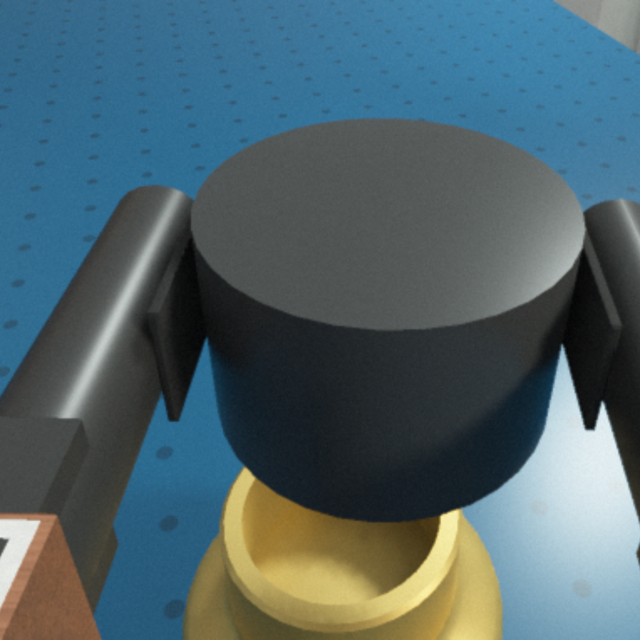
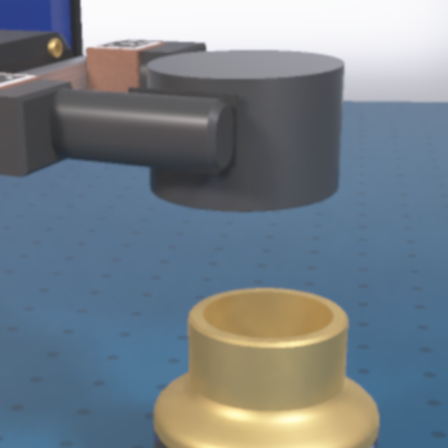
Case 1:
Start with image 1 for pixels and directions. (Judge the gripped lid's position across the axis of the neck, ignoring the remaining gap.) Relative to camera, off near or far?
Near

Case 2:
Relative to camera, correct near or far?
Far

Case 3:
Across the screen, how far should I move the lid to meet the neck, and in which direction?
7 mm to the left

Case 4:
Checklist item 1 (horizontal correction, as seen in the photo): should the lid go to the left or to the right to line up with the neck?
Left
